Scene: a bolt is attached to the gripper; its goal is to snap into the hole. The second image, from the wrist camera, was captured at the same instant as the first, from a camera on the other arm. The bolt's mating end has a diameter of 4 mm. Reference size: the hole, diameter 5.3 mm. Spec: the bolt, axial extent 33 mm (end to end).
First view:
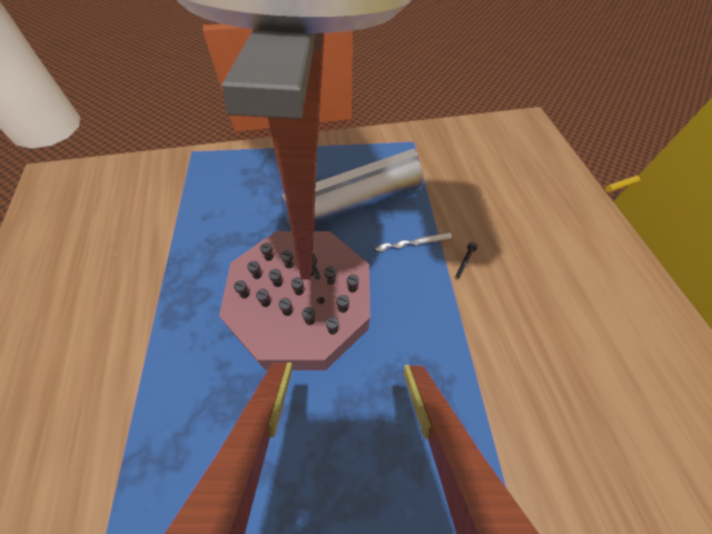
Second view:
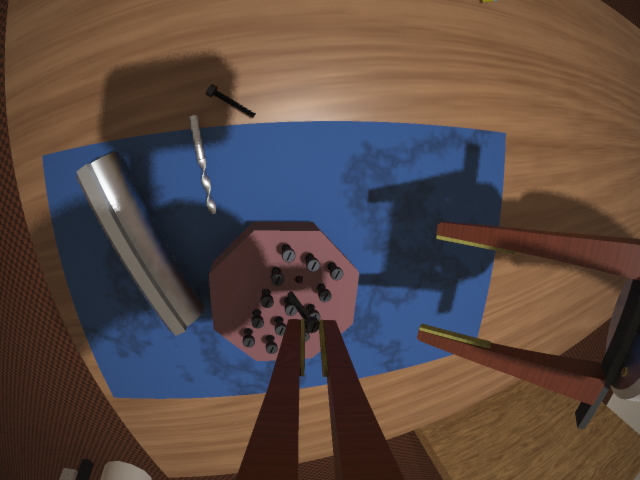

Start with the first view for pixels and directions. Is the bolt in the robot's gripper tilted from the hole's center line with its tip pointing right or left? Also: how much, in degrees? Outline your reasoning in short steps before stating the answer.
Tip at x=317, y=277
20 mm back along its center line: x=312, y=266
If it were straight, that would be at x=315, y=259
The difference has a component of 3.5 px left
At about 1.81 px/mm, that's 3.5 / 1.81 = 1.9 mm
Its back end leans asin(1.9 / 20) = 5° that way, so its tip points right
Answer: 5 deg right
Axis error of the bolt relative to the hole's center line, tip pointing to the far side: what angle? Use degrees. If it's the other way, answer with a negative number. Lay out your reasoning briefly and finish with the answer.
Tip at x=317, y=277
20 mm back along its center line: x=312, y=266
If it were straight, that would be at x=315, y=259
The difference has a component of 6.3 px to the near side
At about 1.51 px/mm, that's 6.3 / 1.51 = 4.2 mm
Its back end leans asin(4.2 / 20) = 12° that way, so its tip points to the far side
Answer: 12
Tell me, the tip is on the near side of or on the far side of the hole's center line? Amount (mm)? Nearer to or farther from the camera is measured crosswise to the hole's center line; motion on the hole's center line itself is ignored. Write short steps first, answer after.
The first view: tip at x=317, y=277, hole at x=320, y=300
The second view: tip at x=290, y=294, hole at x=299, y=279
Let g be the gap along the axis, d the offset away from the first view's camera, and s the offset to the right in the first view
s ≈ 0.1 mm
In the first view it looks 14.2 mm out along the axis: 0.45 g + 0.89 d = 14.2
In the second view it looks 6.0 mm out along the axis: 0.44 g - 0.16 d - 0.88 s = 6.0
Solving: g = 16.6 mm, d = 7.6 mm
Answer: 7.6 mm to the far side
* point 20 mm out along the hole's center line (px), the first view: x=318, y=285
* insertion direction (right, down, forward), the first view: [-0.02, 0.52, 0.85]
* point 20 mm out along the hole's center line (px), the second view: x=304, y=294
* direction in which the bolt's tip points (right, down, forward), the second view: [-0.41, -0.33, 0.85]
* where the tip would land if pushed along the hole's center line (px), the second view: x=286, y=282
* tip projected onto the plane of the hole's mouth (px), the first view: x=319, y=289
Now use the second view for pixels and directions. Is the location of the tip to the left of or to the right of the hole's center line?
left
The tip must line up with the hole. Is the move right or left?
right
